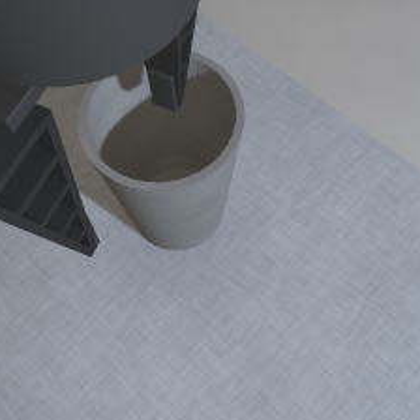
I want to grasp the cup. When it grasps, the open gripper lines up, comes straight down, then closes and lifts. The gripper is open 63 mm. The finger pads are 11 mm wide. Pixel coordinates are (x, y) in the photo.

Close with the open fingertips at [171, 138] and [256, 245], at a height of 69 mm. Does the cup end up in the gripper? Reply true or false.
true
